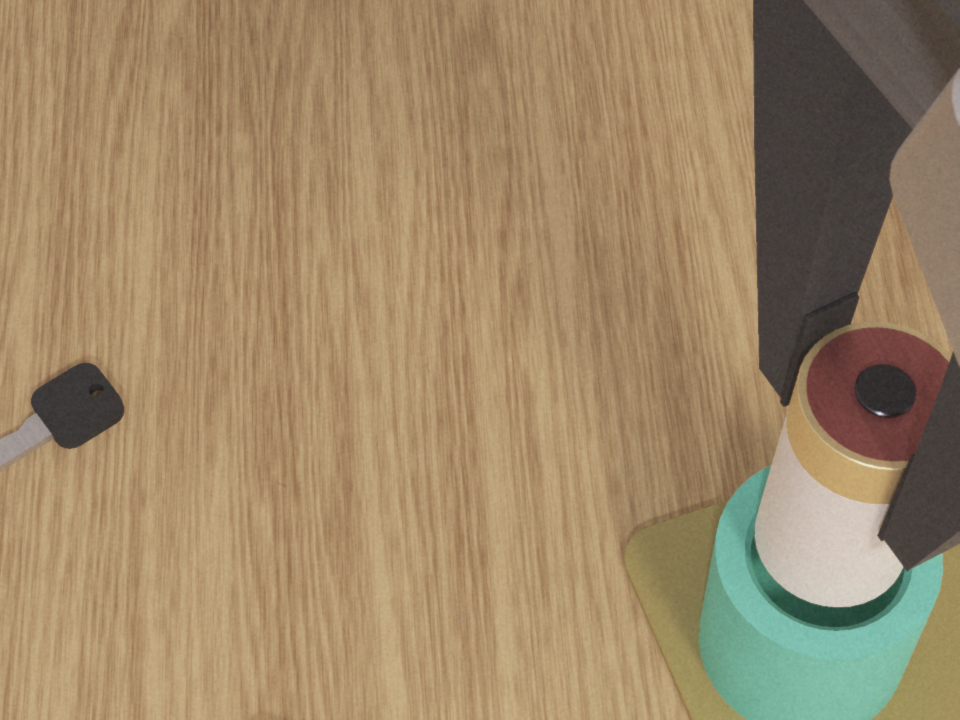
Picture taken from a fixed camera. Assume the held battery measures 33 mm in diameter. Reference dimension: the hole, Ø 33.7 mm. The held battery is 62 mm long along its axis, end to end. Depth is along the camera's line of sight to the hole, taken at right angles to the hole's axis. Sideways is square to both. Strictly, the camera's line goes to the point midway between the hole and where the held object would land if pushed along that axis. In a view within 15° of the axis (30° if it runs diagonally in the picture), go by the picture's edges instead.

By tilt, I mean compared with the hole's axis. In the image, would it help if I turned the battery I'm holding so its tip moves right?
Yes
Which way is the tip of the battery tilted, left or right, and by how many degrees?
Left, 2 degrees
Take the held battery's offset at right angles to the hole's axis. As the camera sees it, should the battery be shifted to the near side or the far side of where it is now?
the near side
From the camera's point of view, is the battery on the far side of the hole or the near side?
The far side
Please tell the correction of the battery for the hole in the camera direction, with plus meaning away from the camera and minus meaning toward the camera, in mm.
-1 mm
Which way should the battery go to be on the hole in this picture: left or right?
right
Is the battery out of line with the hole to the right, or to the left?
left
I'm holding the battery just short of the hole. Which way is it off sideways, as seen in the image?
Left.
